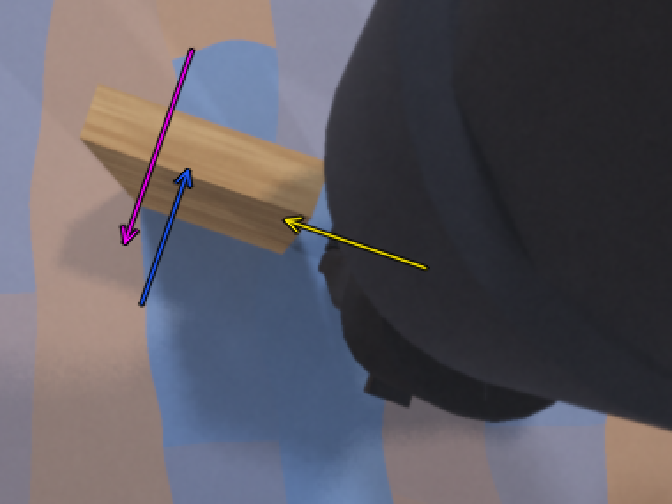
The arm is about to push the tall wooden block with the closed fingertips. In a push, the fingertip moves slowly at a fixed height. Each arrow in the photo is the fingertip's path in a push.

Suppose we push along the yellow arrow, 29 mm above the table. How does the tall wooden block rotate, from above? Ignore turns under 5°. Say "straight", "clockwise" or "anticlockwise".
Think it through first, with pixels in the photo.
The push goes from (426, 268) to (285, 220).
In the photo, it goes mostly left.
The center of mass is at (211, 188). Projected to the push's height, it's at (213, 200).
The push's line passes through the center of mass.
Pushing left, through the center of mass, slides it with almost no turn.
Answer: straight
